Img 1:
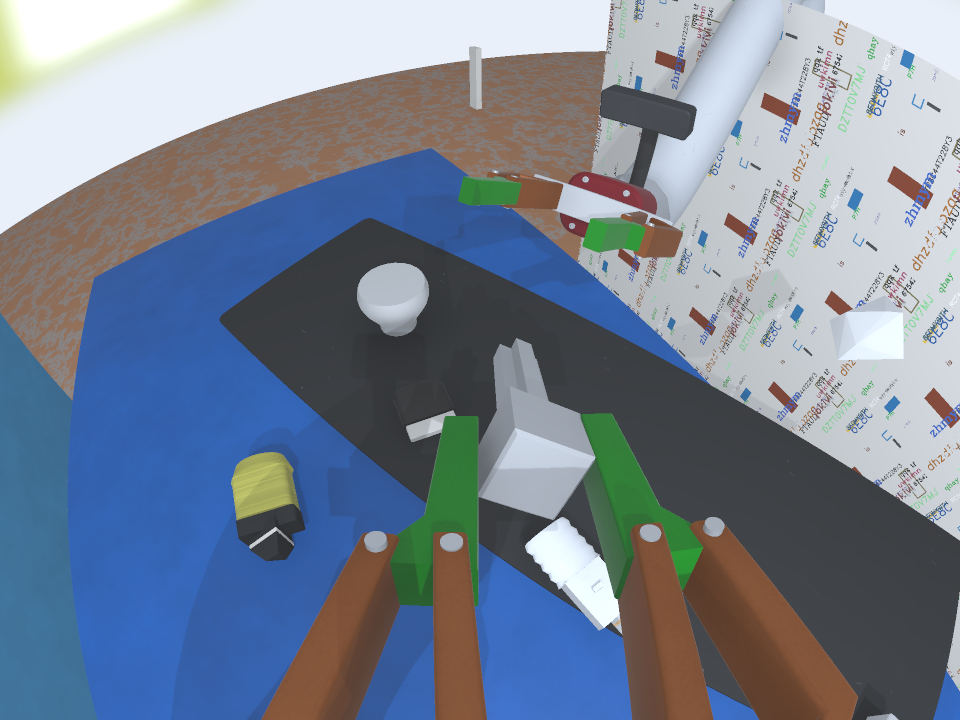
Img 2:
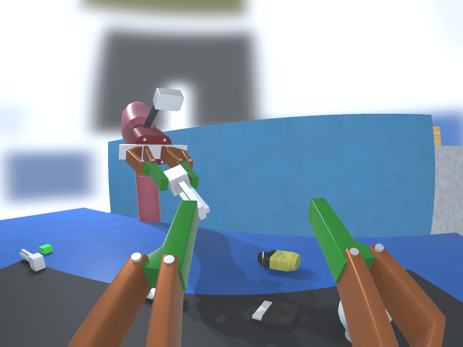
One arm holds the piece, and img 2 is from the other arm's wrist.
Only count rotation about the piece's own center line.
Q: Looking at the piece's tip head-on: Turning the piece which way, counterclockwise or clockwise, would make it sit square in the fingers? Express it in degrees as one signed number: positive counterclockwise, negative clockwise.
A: -24
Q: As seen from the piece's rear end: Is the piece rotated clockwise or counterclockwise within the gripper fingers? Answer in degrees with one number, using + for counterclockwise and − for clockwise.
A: -24
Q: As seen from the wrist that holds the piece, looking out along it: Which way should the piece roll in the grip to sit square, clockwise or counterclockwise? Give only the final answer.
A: counterclockwise
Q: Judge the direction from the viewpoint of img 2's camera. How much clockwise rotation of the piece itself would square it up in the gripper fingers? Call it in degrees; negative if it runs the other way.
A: 24
